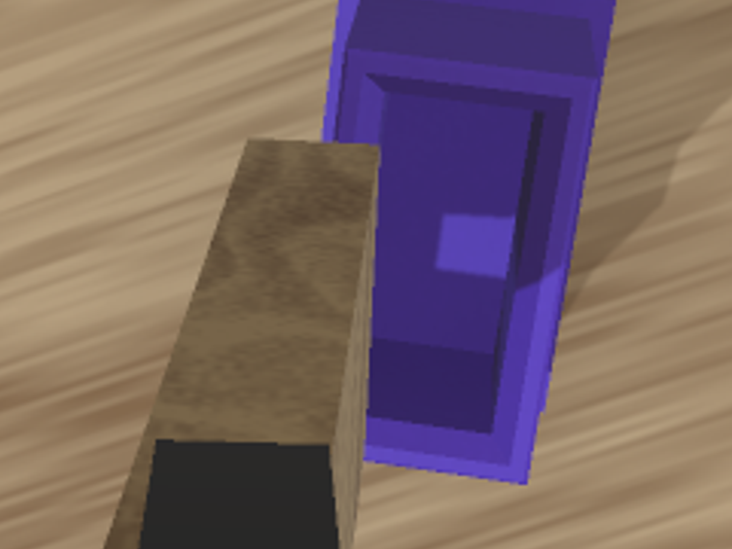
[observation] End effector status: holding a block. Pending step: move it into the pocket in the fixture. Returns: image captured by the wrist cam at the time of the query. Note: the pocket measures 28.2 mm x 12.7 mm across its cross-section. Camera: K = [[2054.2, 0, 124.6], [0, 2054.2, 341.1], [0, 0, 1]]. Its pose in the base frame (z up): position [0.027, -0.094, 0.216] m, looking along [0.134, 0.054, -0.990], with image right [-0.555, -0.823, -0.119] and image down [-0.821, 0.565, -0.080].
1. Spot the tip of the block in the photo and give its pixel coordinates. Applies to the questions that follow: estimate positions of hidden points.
(308, 295)

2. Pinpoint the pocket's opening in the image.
(438, 275)

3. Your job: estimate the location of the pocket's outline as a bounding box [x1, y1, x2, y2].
[339, 97, 545, 443]

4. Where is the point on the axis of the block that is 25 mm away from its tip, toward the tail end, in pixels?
(279, 432)

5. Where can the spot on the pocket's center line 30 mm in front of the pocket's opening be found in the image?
(423, 424)

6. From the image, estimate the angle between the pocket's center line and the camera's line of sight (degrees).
19.8°

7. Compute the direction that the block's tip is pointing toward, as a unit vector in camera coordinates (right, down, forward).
[0.16, -0.39, 0.91]

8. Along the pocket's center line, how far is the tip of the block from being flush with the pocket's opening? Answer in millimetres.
7.8 mm

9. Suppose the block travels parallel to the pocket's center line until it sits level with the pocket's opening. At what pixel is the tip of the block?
(317, 262)

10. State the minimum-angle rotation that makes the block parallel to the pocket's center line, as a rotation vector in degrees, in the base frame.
[0, 1, 0]

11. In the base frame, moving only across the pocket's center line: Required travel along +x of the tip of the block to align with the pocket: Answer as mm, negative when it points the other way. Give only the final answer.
-6.5

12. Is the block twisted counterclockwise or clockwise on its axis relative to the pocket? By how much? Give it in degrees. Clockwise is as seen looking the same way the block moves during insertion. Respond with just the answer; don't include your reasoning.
Counterclockwise, 4.5°

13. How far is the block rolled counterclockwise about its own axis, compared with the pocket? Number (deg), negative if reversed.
4.5

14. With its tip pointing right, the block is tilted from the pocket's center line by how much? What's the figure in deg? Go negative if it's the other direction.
-0.9

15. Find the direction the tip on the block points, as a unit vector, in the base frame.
[0.35, -0.30, -0.89]

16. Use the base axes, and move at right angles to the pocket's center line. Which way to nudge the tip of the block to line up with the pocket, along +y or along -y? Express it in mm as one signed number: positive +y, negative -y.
-7.4

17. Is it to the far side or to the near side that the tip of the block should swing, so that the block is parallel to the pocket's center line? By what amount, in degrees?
Far side, 1.2°

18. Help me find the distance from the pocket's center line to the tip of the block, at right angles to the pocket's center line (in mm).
9.9 mm
